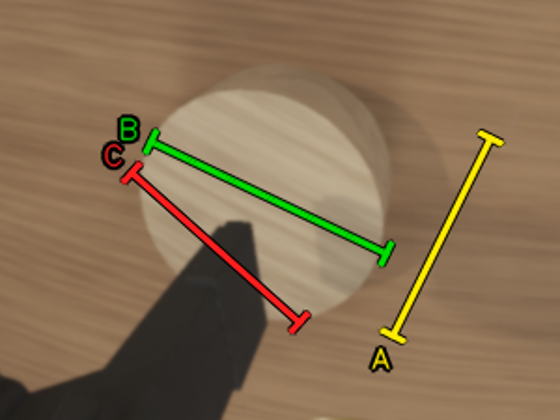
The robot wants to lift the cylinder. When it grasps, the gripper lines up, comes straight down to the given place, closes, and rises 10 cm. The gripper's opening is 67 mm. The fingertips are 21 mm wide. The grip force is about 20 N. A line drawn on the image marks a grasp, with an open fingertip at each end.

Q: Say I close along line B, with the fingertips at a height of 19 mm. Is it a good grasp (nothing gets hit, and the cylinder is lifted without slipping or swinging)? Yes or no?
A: Yes
